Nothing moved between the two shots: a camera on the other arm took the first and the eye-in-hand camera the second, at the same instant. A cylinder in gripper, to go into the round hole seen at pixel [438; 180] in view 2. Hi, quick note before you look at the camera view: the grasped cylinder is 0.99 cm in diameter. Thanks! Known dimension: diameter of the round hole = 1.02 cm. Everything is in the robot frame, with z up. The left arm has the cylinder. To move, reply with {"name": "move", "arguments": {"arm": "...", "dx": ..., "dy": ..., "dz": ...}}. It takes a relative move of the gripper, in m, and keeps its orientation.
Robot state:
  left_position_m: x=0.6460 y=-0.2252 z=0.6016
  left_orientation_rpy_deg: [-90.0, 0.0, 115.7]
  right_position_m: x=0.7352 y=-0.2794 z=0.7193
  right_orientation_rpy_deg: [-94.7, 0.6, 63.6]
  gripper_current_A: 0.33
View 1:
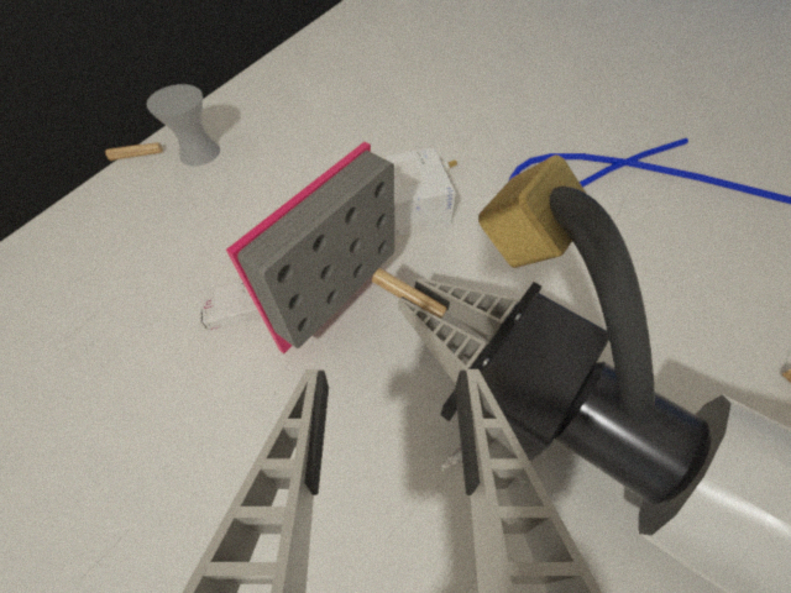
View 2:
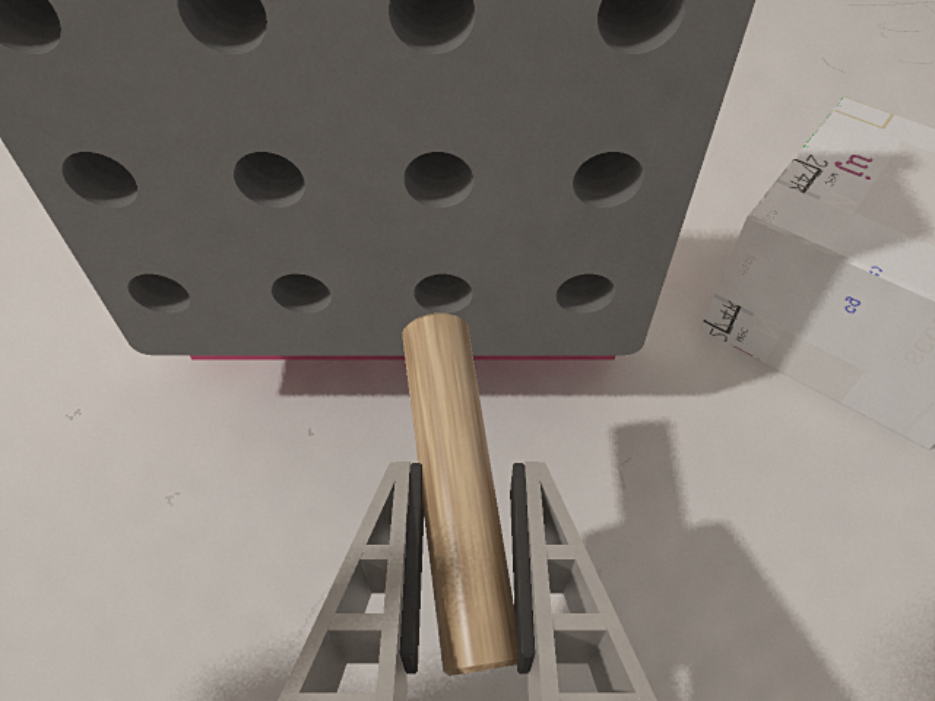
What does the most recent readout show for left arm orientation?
[-90.0, 0.0, 115.7]

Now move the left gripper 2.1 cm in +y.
{"name": "move", "arguments": {"arm": "left", "dx": 0.0000, "dy": 0.0210, "dz": 0.0000}}
